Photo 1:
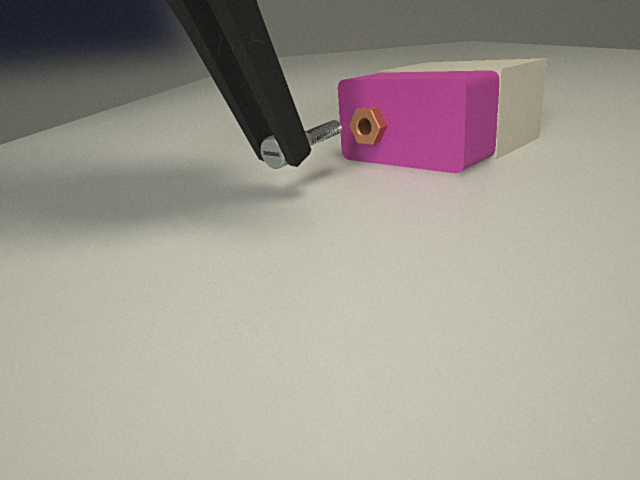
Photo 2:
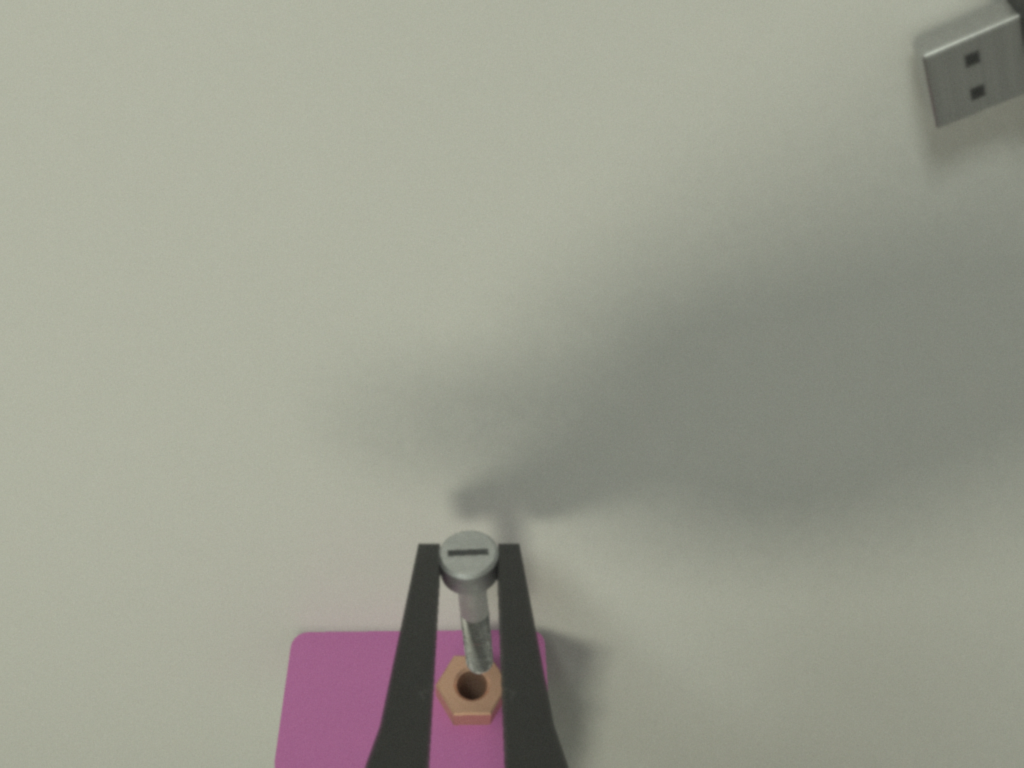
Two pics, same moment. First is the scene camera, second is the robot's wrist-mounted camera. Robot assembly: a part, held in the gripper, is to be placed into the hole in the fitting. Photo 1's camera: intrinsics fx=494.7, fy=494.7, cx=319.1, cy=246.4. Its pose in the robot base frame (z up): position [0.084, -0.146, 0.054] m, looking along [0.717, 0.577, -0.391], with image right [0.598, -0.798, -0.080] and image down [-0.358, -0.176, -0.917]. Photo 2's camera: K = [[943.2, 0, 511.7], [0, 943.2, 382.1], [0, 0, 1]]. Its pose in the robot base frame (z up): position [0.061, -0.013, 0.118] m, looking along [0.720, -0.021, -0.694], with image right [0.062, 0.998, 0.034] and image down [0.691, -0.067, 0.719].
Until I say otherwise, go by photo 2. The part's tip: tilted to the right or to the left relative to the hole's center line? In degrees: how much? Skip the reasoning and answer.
4.2° right
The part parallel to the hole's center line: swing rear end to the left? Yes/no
no
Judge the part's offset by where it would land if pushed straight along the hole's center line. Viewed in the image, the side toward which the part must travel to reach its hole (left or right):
Left
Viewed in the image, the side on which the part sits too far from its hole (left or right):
Right
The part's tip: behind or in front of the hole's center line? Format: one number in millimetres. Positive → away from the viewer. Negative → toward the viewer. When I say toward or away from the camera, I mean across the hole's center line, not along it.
-3
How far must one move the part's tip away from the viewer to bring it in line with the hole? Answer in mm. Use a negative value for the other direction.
+3
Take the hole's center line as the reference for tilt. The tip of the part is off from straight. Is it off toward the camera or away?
toward
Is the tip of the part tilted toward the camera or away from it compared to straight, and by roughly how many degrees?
Toward the camera, 3.5°
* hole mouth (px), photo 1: (363, 127)
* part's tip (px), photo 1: (336, 126)
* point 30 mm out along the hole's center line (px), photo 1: (315, 141)
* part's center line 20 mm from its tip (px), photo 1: (304, 139)
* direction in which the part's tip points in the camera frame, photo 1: [0.61, -0.41, 0.67]
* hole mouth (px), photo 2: (472, 683)
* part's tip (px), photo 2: (479, 662)
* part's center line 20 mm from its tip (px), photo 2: (474, 608)
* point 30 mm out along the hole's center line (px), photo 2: (473, 616)
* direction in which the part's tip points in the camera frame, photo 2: [0.03, 0.74, 0.67]
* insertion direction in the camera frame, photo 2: [-0.04, 0.69, 0.72]
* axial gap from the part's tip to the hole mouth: 16 mm
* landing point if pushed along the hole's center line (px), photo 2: (478, 695)
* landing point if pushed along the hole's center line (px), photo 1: (360, 120)
